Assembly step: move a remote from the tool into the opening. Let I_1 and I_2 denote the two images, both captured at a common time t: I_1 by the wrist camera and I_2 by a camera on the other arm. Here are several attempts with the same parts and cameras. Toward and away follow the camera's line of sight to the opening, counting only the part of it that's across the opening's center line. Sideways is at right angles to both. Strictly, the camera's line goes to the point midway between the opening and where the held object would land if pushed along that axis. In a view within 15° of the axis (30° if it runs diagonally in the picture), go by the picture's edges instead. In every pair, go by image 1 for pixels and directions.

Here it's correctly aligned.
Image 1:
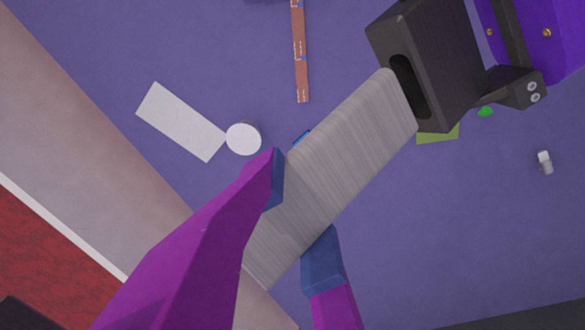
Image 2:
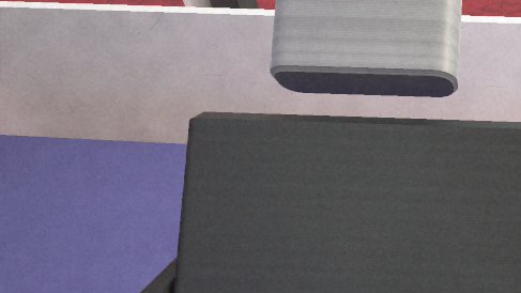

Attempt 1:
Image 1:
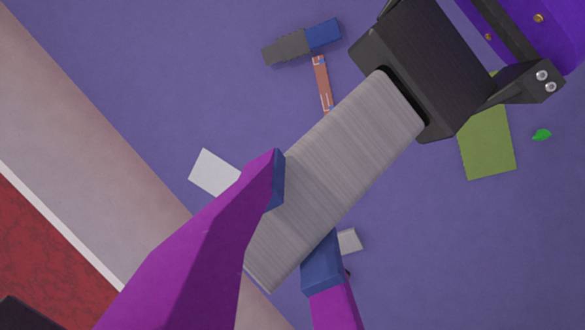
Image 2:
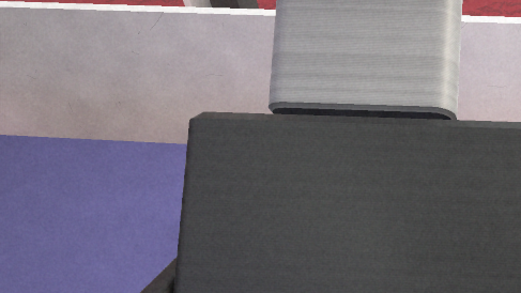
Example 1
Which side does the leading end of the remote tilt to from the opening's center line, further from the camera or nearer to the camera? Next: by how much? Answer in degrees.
0°
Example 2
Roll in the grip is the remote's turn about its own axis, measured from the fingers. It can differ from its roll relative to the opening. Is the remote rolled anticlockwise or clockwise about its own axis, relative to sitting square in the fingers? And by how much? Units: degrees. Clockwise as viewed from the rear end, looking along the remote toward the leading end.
Anticlockwise, 18°
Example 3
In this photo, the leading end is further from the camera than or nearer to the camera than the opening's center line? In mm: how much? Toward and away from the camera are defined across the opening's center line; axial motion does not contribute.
0 mm
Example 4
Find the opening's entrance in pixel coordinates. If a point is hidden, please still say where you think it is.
(402,97)
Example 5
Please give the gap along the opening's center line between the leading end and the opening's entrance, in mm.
3 mm

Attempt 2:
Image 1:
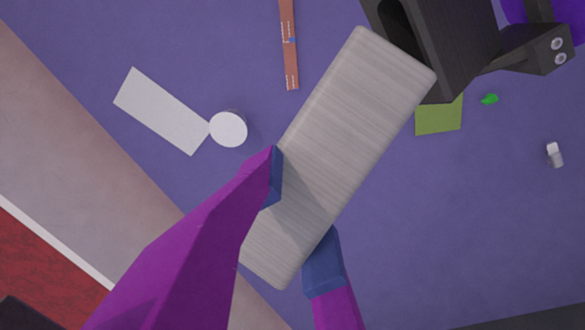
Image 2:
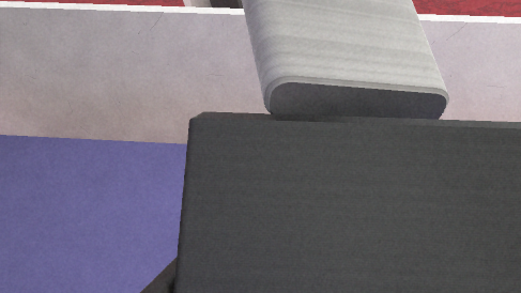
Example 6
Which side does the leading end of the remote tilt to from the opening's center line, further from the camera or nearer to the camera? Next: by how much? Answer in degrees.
Nearer, 23°
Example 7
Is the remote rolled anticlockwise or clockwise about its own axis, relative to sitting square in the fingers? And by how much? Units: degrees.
Anticlockwise, 26°
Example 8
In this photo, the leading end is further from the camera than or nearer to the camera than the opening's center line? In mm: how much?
0 mm
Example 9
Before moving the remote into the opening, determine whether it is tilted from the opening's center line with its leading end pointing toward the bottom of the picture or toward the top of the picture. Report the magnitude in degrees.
Up, 13°
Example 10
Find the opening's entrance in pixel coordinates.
(404,45)
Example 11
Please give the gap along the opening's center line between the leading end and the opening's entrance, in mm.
6 mm
